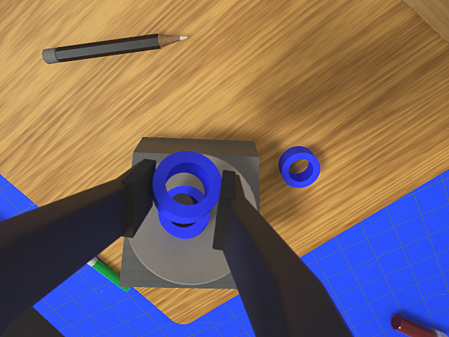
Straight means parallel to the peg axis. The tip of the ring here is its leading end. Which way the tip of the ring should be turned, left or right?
It should be turned to the right.

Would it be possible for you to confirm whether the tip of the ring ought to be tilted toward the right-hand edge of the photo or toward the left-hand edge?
It ought to be tilted toward the right-hand edge.

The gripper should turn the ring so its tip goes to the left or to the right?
So the tip goes to the right.

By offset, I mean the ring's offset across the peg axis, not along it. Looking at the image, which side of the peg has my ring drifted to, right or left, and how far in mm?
Right, 2.7 mm

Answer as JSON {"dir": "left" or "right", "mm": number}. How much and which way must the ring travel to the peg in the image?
{"dir": "left", "mm": 2.7}

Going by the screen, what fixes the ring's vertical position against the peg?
Bring it lower
